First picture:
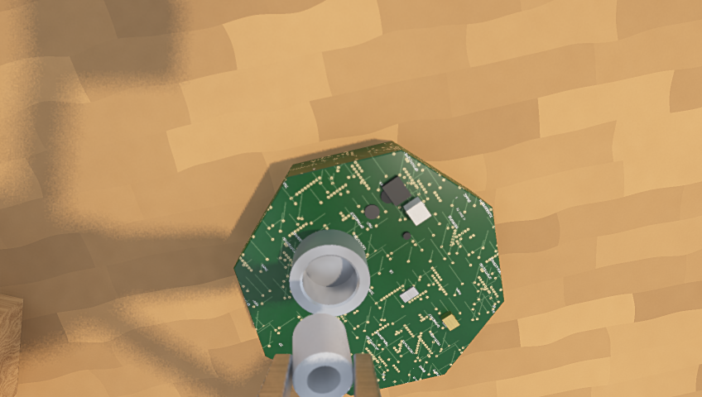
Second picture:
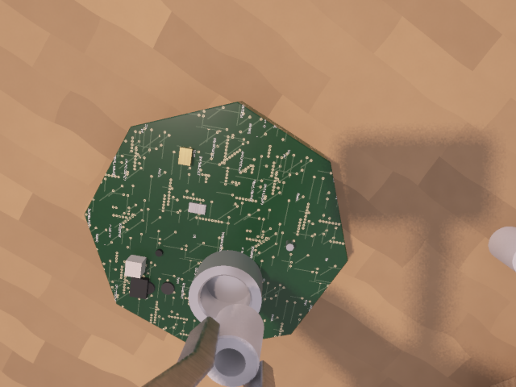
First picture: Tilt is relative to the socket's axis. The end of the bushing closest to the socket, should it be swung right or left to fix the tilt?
It should be swung right.

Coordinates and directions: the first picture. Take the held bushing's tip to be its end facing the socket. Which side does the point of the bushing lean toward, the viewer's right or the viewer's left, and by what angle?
The viewer's left, 4.7°

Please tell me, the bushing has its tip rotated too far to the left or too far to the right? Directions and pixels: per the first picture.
Too far to the left.

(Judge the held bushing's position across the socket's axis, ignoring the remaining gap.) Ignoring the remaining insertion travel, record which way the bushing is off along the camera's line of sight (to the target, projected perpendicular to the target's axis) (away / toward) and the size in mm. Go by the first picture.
Away, 8 mm

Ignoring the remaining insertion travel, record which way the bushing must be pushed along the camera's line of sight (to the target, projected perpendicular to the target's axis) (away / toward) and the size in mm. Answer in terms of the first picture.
Toward, 8 mm

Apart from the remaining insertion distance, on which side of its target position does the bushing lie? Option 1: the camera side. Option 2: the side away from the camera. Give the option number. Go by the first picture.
2

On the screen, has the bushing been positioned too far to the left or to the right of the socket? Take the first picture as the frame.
It has been positioned too far to the left.

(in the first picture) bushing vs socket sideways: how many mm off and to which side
3 mm, left

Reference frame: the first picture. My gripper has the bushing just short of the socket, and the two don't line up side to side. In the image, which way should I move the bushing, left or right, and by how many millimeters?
Right, 3 mm
